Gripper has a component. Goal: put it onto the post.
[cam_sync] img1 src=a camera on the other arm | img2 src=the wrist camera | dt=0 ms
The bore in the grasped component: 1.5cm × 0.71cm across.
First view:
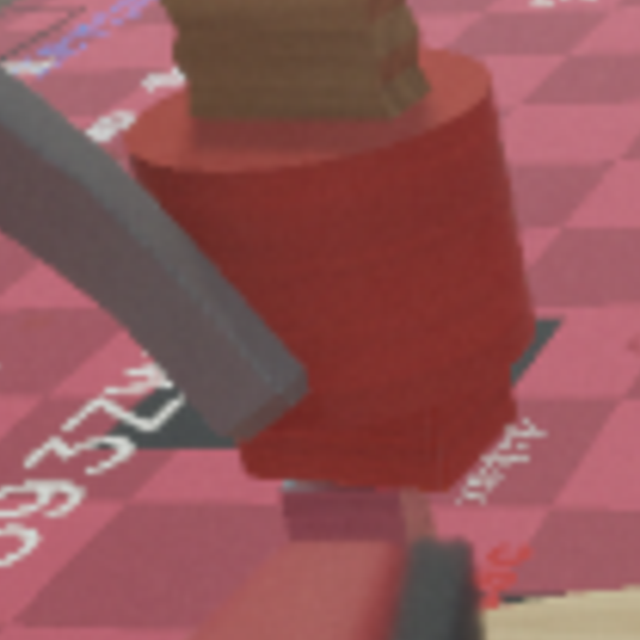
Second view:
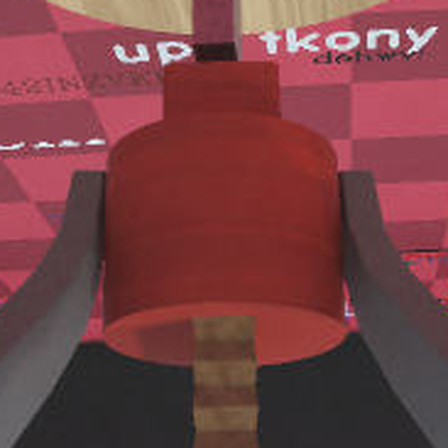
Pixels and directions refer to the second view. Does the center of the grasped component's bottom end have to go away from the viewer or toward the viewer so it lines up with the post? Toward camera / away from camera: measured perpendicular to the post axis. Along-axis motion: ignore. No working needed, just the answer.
toward
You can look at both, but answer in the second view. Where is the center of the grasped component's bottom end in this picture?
[221, 99]
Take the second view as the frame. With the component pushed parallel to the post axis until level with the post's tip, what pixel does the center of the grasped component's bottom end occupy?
[221, 79]
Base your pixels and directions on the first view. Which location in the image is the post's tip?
[350, 475]
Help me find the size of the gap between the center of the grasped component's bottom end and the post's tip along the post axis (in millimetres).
3.7 mm
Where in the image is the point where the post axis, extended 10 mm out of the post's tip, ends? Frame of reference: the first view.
[332, 395]
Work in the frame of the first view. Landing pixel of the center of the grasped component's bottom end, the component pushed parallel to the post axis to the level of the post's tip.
[389, 475]
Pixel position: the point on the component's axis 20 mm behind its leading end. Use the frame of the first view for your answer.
[348, 282]
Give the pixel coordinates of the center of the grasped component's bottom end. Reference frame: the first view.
[383, 446]
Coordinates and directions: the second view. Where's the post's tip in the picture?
[218, 65]
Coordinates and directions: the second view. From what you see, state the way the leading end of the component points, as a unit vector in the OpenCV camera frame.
[-0.01, -0.93, 0.36]
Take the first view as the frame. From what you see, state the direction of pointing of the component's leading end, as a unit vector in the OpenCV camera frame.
[0.11, 0.91, 0.40]
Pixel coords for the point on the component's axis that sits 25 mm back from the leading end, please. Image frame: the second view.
[223, 242]
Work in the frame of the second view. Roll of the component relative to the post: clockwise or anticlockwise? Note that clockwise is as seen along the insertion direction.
clockwise
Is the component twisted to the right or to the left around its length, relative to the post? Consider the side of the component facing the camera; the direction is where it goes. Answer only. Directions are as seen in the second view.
right
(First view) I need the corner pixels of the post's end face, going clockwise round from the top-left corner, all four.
[303, 459], [421, 461], [398, 490], [277, 489]
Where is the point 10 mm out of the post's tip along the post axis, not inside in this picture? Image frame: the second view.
[218, 120]
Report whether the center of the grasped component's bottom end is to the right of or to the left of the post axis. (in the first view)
right
